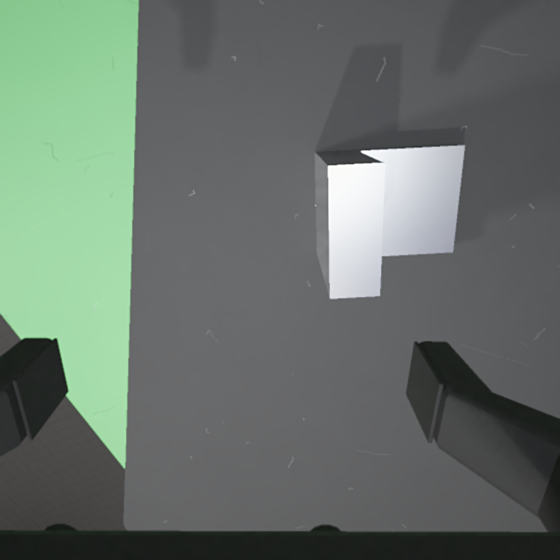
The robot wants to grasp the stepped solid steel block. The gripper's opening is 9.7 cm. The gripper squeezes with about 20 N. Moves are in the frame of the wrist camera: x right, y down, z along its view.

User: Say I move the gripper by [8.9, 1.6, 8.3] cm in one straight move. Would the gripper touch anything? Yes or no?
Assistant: No

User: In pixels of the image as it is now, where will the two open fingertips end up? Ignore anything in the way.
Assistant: [338, 362] and [537, 364]

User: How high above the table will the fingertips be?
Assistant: 4.9 cm

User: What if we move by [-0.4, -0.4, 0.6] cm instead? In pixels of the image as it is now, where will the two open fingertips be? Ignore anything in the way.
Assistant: [59, 348] and [388, 351]

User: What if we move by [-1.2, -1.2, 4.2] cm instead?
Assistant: [90, 310] and [344, 313]

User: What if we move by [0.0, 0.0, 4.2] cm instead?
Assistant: [122, 342] and [374, 344]

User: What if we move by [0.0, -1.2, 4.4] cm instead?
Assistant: [124, 311] and [373, 313]

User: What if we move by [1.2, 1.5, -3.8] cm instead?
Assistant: [19, 489] and [533, 491]

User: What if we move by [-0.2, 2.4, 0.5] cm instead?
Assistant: [65, 445] and [398, 447]
